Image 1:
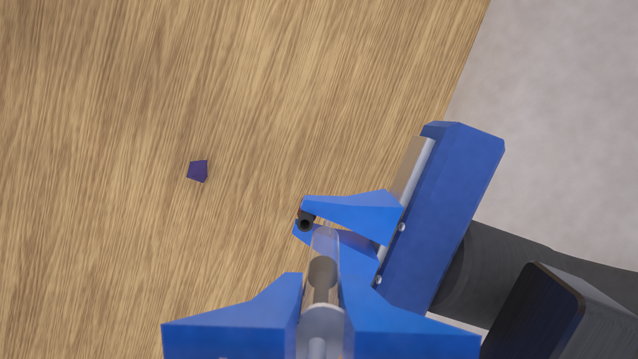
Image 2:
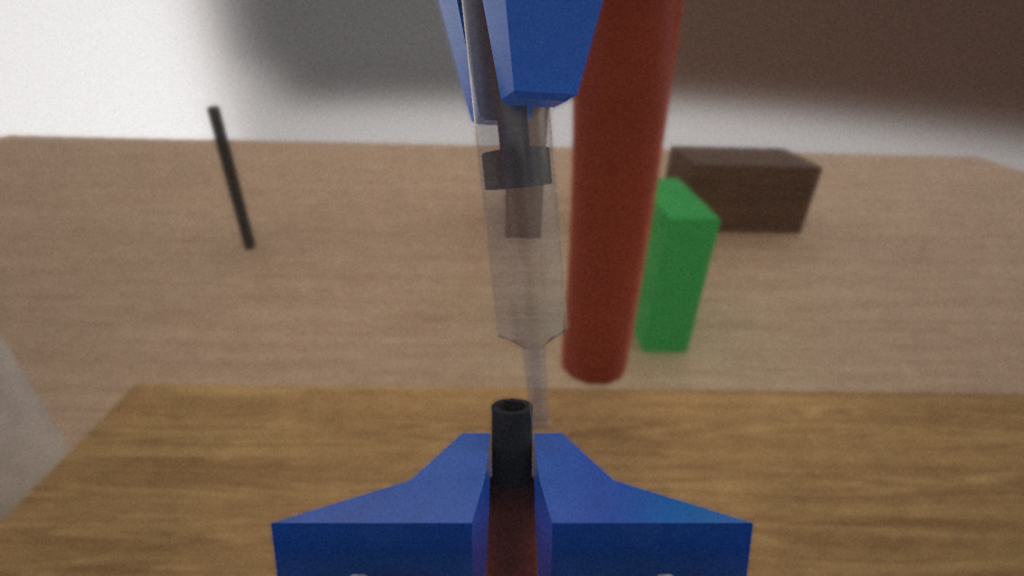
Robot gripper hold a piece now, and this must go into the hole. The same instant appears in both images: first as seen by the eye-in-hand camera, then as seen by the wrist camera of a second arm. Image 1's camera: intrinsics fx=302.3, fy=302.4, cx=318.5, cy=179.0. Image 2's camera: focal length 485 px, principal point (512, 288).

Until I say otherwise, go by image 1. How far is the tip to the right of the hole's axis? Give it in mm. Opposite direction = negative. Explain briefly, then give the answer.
Tip at (326, 222), hole at (304, 224)
Gap along the axis ≈ 0.9 mm
Pushed straight in, it lands at (326, 221)
Its miss has a component of 21.4 px to the right
Scale that way ≈ 1.81 px/mm
Offset = 21.4 / 1.81 = 11.8 mm
Answer: 11.8
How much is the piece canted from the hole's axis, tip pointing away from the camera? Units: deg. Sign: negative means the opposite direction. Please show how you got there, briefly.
If it were straight, the piece would be seen about 19° from end-on
It's seen about 24° from end-on
Its tail end leans 24 - 19 = 5° further from the camera, so its tip points nearer to the camera
Answer: -5
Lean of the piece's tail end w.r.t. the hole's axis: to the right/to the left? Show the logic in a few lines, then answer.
Tip at (326, 222)
50 mm back along its center line: (322, 275)
If it were straight, that would be at (327, 265)
The difference has a component of 3.4 px to the left
At about 2.57 px/mm, that's 3.4 / 2.57 = 1.3 mm
Its tail end leans asin(1.3 / 50) = 1° that way, so its tip points to the right
Answer: left
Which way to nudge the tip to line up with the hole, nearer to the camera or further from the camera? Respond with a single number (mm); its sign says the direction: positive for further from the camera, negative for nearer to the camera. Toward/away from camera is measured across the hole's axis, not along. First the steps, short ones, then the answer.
Image 1: tip at (326, 222), hole at (304, 224)
Image 2: tip at (540, 424), hole at (512, 406)
Let g be the gap along the axis, d the offset away from image 1's camera, and s the offset to the right in image 1
s ≈ 11.9 mm
In image 1 it looks -3.3 mm out along the axis: 0.34 g + 0.93 d - 0.1 s = -3.3
In image 2 it looks -3.4 mm out along the axis: 0.92 g - 0.1 d - 0.37 s = -3.4
Solving: g = 0.8 mm, d = -2.6 mm
Answer: 2.6
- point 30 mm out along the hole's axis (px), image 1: (300, 246)
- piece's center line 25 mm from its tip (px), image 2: (528, 296)
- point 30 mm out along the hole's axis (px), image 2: (512, 266)
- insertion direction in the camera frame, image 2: [0.00, 0.99, 0.16]
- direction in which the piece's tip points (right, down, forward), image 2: [0.10, 0.98, 0.15]
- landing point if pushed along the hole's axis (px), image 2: (540, 428)
